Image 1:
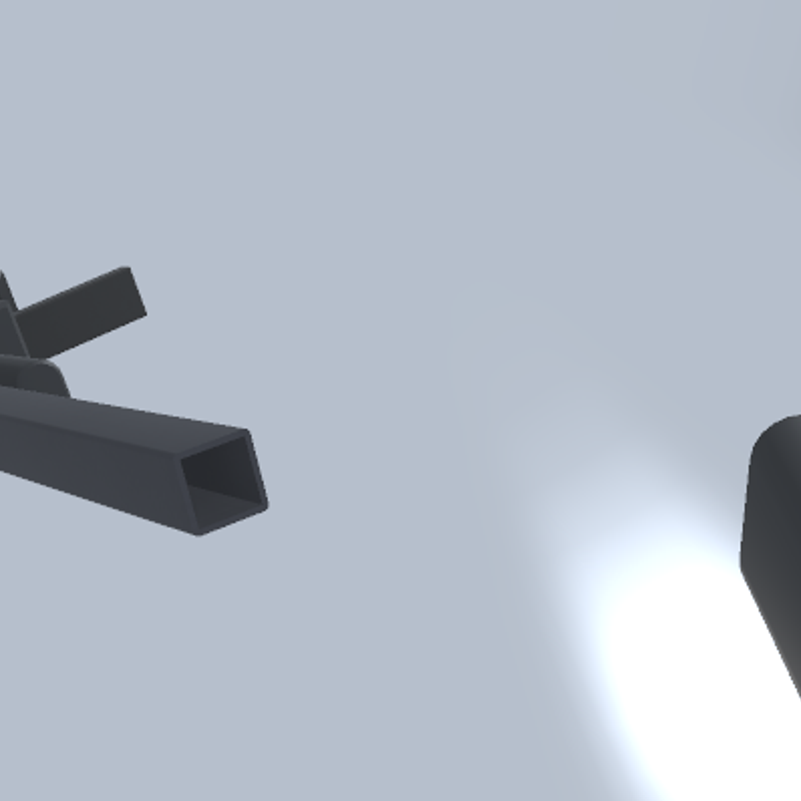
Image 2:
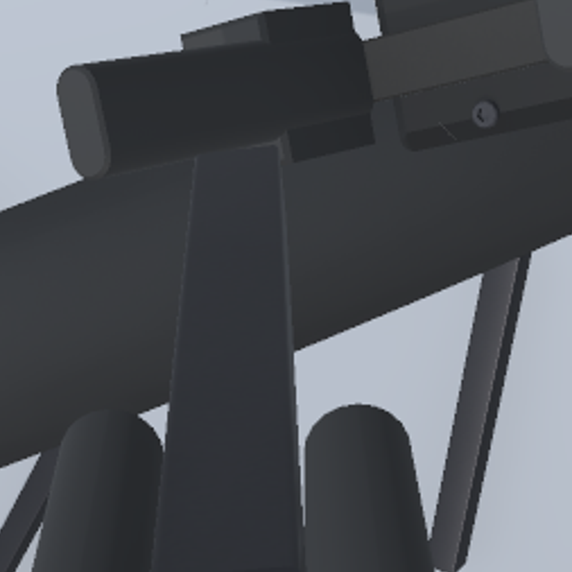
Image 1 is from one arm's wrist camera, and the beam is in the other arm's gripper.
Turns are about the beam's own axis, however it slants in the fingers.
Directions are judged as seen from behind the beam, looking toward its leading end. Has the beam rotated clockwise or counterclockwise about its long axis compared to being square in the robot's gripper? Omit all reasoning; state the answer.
Counterclockwise
